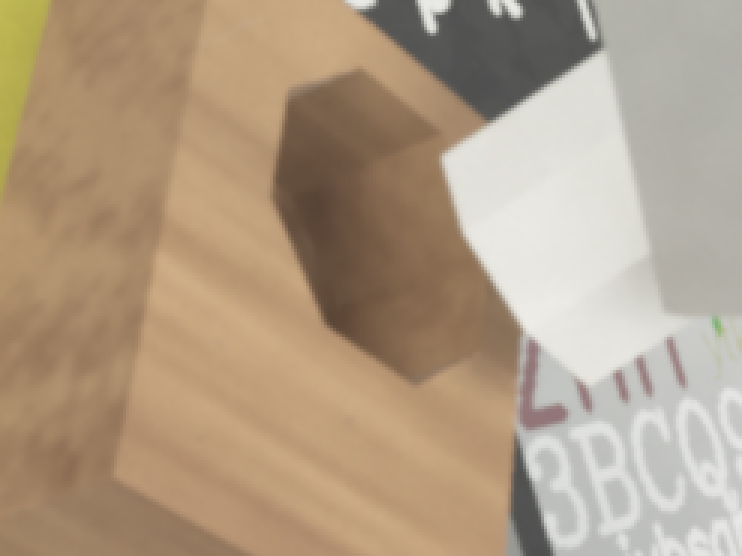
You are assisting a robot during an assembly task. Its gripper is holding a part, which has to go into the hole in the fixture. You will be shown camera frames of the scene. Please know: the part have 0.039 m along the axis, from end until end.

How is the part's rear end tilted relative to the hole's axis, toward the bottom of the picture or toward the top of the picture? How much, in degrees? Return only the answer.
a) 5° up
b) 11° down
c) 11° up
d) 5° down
c

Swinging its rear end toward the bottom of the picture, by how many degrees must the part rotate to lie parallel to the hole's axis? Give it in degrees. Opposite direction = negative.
+11

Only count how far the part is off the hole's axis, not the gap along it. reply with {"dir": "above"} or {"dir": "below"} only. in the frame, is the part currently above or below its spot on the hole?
{"dir": "below"}

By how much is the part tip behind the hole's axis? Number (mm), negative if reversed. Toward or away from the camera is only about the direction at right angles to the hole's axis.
+8

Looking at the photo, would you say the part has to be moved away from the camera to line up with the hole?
No

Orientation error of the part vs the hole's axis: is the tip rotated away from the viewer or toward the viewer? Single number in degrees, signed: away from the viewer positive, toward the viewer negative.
-16

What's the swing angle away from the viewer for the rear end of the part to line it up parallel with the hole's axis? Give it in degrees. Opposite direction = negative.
-16

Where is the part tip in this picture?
(528, 264)

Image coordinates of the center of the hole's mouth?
(387, 223)

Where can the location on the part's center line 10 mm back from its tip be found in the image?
(624, 203)

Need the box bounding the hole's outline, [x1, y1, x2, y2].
[273, 70, 488, 380]

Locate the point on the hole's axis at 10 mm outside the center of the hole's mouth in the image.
(481, 185)

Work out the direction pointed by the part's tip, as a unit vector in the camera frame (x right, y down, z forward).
[-0.83, 0.53, 0.17]

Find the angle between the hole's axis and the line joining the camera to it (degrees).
55°

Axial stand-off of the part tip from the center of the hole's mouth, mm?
6 mm

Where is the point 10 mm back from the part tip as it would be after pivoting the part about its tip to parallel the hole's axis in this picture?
(623, 228)

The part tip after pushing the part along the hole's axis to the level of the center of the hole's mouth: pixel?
(471, 286)

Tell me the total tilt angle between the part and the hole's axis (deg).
20°
